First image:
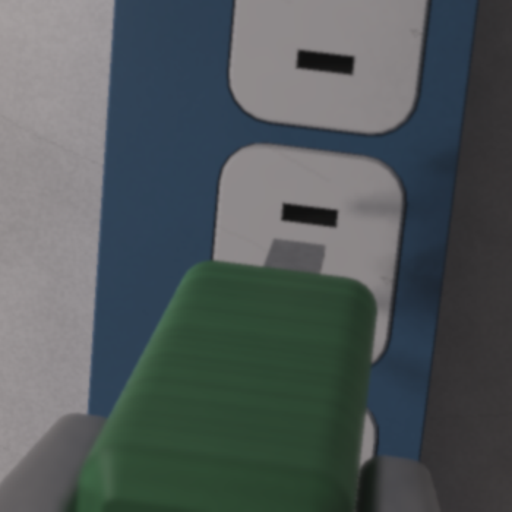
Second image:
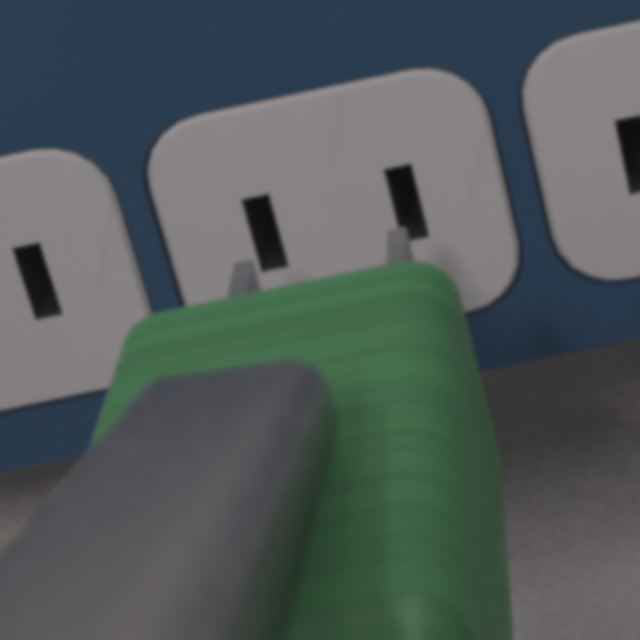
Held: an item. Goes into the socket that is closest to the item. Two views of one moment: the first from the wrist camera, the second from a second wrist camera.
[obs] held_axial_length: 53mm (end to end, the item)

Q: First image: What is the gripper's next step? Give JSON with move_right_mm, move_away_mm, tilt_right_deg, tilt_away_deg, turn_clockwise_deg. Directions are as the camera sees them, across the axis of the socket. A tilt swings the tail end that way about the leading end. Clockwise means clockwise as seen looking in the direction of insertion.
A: {"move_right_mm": 0.0, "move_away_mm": 0.0, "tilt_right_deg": 0, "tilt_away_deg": 0, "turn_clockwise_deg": 0}
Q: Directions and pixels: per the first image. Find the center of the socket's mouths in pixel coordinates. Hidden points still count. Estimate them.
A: (304, 261)
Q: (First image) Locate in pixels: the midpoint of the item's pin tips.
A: (294, 295)
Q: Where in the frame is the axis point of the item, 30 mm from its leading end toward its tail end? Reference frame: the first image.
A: (252, 440)
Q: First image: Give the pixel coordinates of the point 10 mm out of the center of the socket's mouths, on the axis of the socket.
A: (294, 295)
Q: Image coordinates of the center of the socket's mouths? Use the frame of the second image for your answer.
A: (335, 218)
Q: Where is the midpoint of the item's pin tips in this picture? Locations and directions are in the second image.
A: (329, 275)
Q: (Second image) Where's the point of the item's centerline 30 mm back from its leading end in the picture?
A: (302, 522)
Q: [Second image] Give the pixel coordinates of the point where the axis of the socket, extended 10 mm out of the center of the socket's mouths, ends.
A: (329, 277)
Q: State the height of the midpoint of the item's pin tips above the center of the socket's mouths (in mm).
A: 9.8 mm
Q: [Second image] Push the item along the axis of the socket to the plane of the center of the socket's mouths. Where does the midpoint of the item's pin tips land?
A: (335, 218)
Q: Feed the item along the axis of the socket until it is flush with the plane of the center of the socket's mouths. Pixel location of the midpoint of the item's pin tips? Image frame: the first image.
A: (304, 261)
